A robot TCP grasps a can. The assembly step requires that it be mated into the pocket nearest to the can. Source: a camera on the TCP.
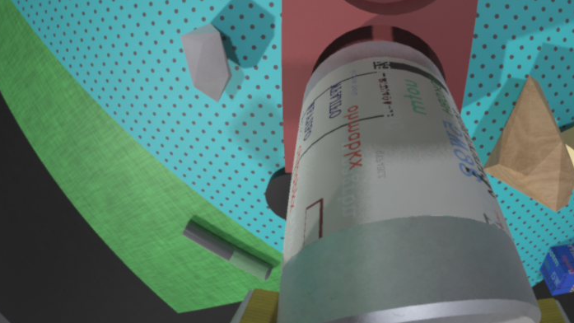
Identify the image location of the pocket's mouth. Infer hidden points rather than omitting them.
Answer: (378, 93)
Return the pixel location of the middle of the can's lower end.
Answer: (375, 104)
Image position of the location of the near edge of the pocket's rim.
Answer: (371, 25)
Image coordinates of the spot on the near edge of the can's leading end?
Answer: (369, 43)
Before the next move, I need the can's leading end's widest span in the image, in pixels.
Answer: 133
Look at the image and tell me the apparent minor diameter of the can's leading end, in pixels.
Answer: 110
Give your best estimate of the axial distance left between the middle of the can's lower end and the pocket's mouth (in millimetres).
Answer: 12.7
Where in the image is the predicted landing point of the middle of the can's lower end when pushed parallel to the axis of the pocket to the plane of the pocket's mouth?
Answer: (374, 94)
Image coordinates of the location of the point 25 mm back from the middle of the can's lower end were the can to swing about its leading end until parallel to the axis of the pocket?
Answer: (378, 130)
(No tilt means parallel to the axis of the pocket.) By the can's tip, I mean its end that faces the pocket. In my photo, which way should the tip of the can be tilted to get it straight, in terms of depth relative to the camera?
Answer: Away from the camera
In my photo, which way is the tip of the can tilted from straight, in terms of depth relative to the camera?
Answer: Toward the camera
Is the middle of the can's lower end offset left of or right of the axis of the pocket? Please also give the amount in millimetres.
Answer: 1.7 mm left
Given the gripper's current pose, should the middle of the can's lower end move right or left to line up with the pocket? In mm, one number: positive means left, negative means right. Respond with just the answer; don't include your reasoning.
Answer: -1.7
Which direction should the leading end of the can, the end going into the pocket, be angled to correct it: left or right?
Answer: right
